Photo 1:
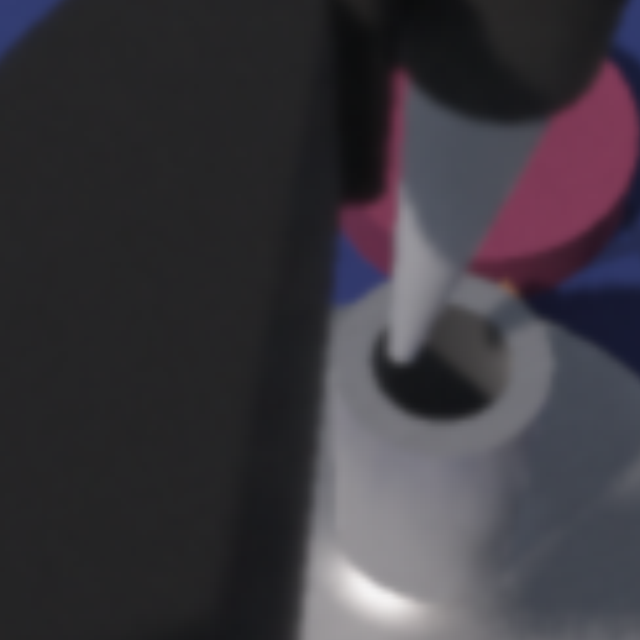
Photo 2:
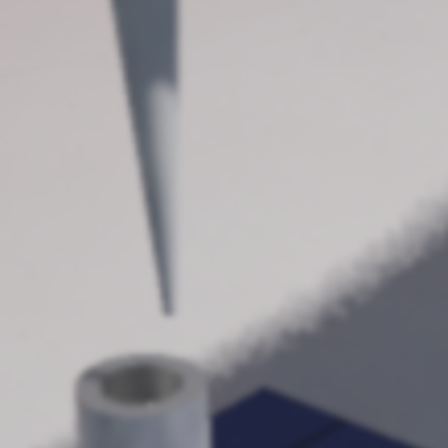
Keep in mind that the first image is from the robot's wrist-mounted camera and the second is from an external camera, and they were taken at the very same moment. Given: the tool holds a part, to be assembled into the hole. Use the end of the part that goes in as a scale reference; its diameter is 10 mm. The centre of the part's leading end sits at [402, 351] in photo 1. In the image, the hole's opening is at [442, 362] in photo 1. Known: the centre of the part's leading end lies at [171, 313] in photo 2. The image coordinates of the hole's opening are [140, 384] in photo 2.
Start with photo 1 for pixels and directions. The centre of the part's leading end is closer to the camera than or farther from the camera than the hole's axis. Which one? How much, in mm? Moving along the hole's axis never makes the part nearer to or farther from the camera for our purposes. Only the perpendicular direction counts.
3.7 mm closer
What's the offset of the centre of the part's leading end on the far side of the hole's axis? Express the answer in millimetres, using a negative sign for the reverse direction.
-3.7
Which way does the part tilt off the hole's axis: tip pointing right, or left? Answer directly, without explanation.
left
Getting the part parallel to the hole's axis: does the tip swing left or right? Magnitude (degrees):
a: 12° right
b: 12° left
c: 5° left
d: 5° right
d
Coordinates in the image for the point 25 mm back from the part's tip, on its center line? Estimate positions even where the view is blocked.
[442, 222]
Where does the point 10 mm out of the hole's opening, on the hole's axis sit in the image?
[446, 318]
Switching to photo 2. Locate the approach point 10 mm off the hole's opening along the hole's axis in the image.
[137, 316]
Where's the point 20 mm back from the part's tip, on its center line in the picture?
[159, 171]
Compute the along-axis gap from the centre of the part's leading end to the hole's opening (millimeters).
11.0
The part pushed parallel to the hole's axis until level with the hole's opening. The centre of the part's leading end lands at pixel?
[174, 388]
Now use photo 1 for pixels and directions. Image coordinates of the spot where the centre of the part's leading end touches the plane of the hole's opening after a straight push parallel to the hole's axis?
[400, 398]
